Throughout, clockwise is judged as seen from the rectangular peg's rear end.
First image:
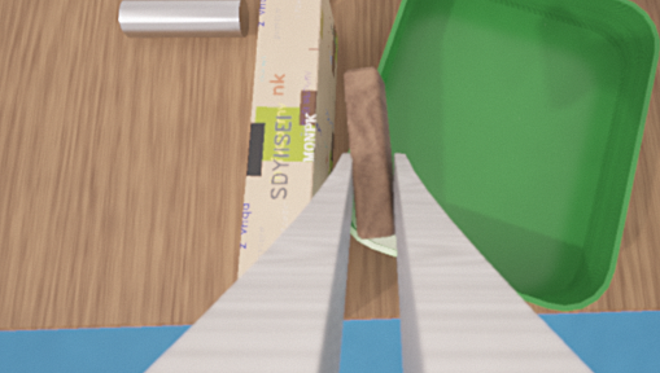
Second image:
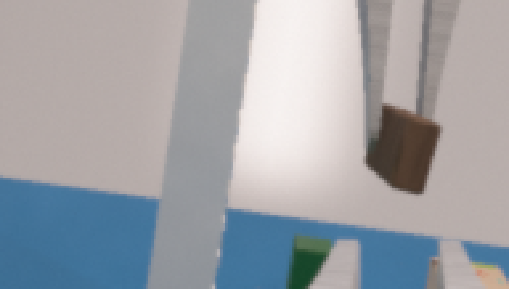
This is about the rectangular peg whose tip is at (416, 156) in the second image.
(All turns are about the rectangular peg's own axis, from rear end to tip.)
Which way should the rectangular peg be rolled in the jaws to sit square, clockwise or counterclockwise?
Clockwise
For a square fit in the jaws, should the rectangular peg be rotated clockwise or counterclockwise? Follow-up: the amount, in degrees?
Clockwise, 8 degrees
